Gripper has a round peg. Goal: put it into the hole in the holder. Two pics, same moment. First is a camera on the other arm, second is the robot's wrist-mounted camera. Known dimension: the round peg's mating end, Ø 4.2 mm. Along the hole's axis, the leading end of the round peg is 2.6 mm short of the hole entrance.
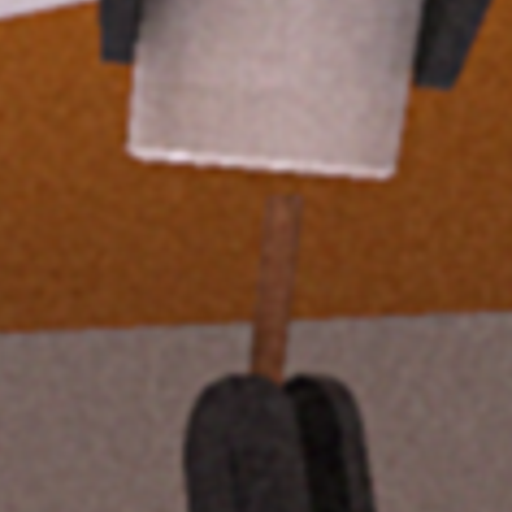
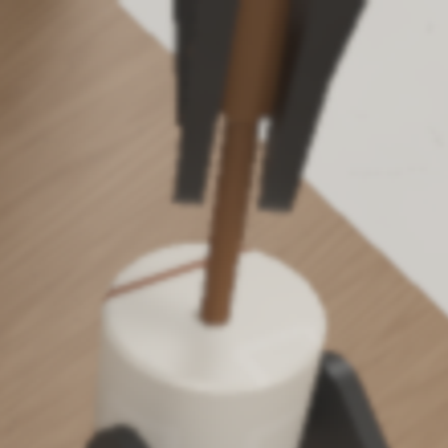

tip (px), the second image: x=214, y=318
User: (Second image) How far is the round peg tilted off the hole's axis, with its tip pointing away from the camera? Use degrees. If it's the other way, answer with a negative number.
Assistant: 1
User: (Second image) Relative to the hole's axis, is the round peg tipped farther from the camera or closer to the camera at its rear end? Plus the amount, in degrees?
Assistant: 1° closer
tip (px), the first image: x=285, y=195
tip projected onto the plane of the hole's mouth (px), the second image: x=211, y=336
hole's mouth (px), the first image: x=265, y=167
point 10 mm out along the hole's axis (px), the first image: x=253, y=265
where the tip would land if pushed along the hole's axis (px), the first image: x=288, y=169
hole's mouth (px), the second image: x=210, y=313
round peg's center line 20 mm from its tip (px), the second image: x=236, y=164
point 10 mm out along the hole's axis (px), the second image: x=222, y=241
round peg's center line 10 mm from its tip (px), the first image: x=274, y=294
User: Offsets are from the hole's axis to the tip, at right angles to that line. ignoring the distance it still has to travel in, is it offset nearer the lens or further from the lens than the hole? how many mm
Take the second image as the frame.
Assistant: nearer the lens, 4.5 mm
